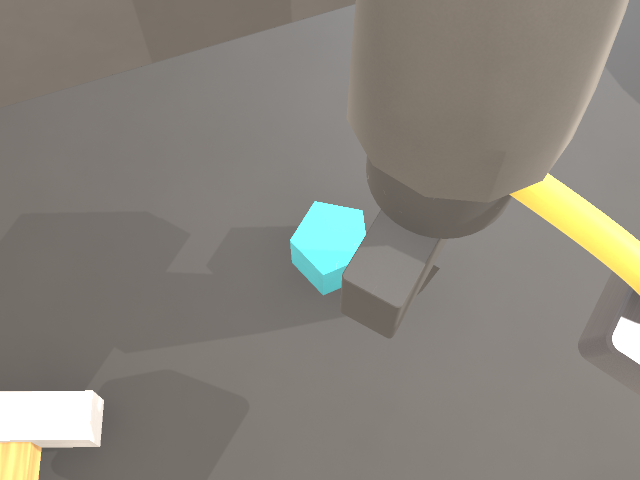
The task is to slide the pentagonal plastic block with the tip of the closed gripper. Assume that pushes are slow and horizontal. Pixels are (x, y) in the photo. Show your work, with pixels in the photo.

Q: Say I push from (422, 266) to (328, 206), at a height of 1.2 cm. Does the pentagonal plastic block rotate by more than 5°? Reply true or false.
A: Center of mass: (331, 247)
Looking along the push, its line passes 2.2 cm right of the center of mass.
Pushing on the right turns it counterclockwise.
Answer: true
